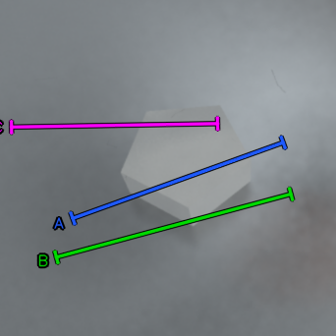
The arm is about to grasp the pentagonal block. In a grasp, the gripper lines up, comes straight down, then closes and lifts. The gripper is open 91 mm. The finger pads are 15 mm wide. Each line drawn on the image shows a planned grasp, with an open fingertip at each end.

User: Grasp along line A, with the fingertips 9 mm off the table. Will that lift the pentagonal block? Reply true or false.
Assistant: true
